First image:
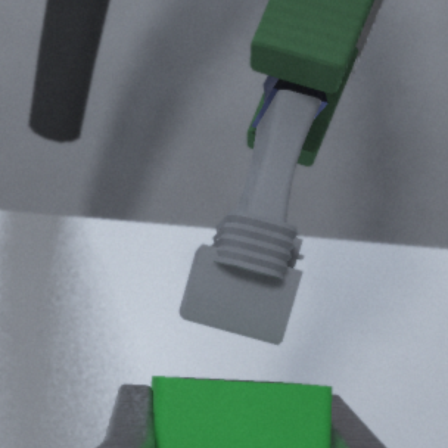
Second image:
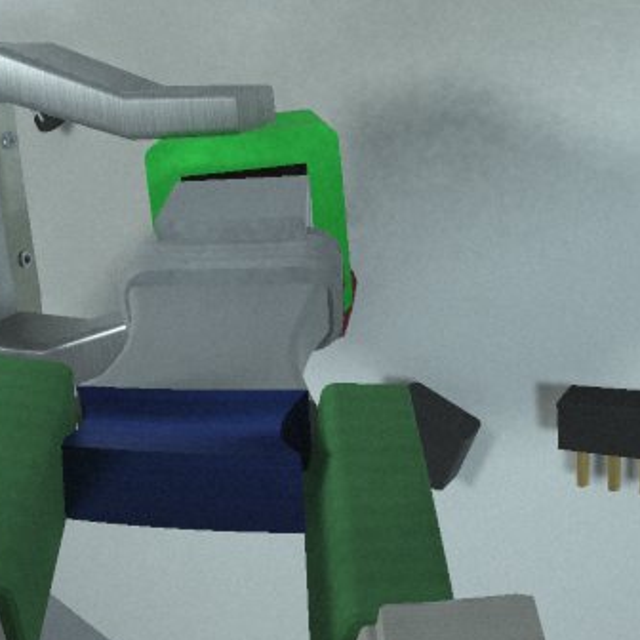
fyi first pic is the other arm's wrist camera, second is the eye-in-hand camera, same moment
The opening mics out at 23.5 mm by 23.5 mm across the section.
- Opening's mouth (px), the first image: (231, 380)
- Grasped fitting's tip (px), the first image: (225, 329)
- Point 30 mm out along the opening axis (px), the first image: (236, 253)
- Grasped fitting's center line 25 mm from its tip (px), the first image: (254, 225)
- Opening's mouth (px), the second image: (250, 231)
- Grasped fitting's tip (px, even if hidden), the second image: (249, 236)
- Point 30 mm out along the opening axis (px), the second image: (249, 276)
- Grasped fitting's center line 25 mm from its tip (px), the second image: (227, 313)
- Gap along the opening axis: 11.8 mm
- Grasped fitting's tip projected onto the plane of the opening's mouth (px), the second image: (249, 221)
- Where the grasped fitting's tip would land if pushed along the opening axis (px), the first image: (222, 379)

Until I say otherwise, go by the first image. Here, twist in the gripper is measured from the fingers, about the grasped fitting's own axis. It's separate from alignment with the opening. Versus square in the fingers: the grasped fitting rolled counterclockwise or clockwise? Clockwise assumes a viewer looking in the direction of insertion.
Counterclockwise

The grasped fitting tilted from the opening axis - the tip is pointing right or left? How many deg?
13 degrees left

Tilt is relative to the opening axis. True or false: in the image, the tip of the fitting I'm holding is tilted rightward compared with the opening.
False

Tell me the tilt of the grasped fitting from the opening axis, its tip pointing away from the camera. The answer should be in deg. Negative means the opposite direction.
6

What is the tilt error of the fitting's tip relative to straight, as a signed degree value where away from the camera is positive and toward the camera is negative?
+6°

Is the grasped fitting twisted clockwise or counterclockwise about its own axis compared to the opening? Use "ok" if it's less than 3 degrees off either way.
ok

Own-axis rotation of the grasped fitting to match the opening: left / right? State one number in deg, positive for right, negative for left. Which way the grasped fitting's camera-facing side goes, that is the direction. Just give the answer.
1
